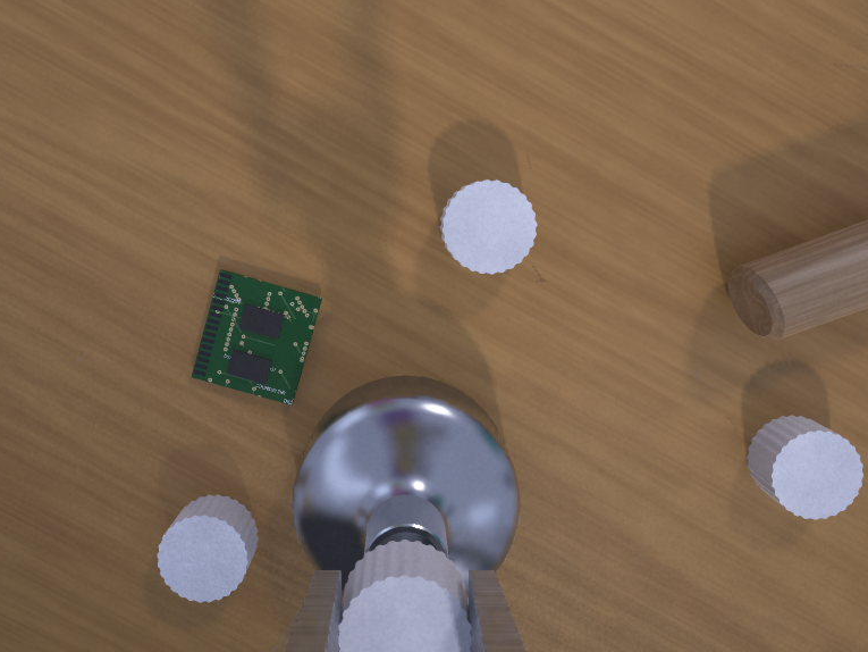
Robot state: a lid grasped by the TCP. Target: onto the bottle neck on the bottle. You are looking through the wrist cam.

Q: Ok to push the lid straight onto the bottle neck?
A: Yes. It's lined up and straight, so guide it straight on.
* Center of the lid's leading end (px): (405, 599)
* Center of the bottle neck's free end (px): (406, 566)
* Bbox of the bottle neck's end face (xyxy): [363, 524, 449, 607]
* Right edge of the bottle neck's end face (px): (449, 566)
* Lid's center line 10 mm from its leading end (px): (404, 635)
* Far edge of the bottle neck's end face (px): (406, 607)
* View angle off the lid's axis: 36.2°
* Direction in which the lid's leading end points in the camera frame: [0.00, -0.06, 1.00]
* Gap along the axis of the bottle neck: 10 mm
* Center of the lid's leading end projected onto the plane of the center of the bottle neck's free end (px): (405, 567)
